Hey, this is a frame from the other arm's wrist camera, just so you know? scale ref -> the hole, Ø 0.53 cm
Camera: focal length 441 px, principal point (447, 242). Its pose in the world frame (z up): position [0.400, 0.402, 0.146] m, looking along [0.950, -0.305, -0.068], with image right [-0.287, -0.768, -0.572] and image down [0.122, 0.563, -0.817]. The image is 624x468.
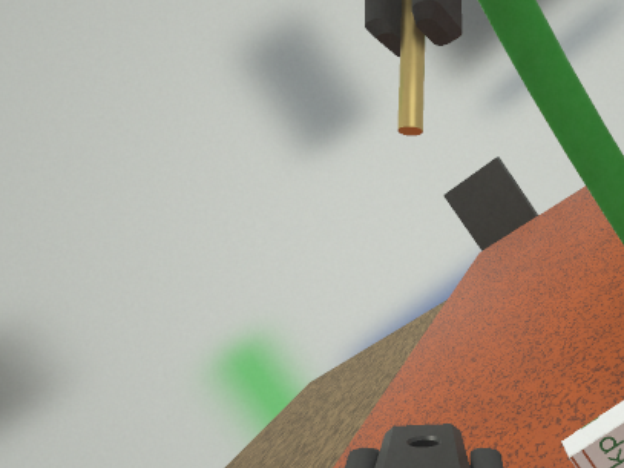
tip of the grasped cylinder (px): (410, 131)
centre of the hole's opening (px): (424, 441)
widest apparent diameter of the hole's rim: 29 px
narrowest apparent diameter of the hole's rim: 9 px
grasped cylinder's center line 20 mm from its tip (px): (413, 34)
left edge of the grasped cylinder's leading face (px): (397, 130)
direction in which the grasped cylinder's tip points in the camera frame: [-0.02, 0.99, -0.12]
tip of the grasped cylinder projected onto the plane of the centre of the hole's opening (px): (415, 442)
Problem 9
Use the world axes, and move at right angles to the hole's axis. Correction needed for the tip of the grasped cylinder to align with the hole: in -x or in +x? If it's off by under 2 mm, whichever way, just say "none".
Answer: none
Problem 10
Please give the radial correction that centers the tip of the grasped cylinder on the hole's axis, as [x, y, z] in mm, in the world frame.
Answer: [0.1, -1.3, -0.9]
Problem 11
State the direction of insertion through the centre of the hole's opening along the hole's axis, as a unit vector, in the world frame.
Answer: [0.00, 0.57, -0.82]
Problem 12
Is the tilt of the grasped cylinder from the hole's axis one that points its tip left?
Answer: yes
